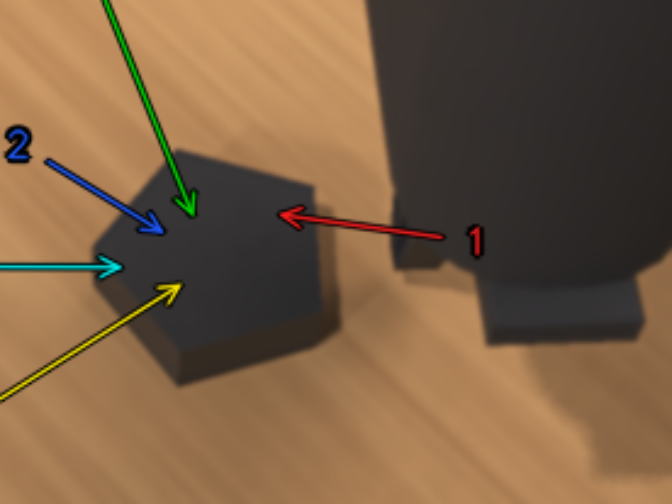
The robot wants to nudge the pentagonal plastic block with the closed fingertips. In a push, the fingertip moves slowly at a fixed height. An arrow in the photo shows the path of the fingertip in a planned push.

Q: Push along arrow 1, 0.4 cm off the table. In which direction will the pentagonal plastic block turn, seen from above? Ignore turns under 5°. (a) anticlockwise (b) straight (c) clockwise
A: a
